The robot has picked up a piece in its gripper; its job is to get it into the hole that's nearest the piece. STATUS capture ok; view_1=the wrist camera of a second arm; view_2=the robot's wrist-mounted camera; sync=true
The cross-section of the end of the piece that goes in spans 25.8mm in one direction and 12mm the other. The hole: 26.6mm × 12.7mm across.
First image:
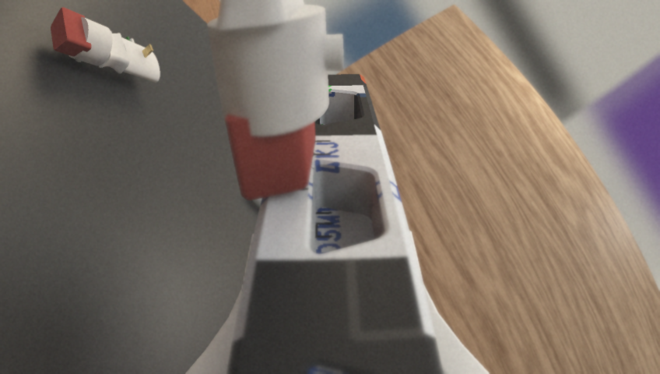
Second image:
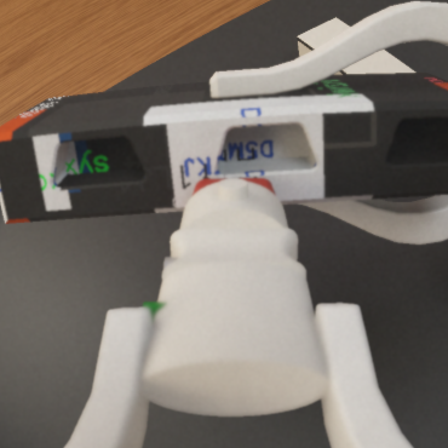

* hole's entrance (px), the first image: (345, 198)
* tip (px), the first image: (283, 163)
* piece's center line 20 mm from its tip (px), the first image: (272, 68)
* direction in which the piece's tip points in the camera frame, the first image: [0.04, 0.81, 0.58]
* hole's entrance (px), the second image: (266, 149)
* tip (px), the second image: (233, 198)
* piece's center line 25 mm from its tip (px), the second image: (234, 240)
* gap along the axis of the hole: 0.22 cm
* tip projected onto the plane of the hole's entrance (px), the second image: (233, 195)
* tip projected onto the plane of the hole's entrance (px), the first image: (284, 172)

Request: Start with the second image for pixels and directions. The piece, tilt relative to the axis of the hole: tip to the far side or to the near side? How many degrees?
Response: near side, 1°

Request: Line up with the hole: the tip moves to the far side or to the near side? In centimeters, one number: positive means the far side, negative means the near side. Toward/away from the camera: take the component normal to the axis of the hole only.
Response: -1.19

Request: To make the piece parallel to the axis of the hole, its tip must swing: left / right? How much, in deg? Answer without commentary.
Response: 0°

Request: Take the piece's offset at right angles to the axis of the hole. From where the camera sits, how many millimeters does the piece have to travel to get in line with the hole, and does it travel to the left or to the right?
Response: 9.7 mm, to the right

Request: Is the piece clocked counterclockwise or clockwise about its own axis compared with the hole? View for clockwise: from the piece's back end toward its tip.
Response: clockwise
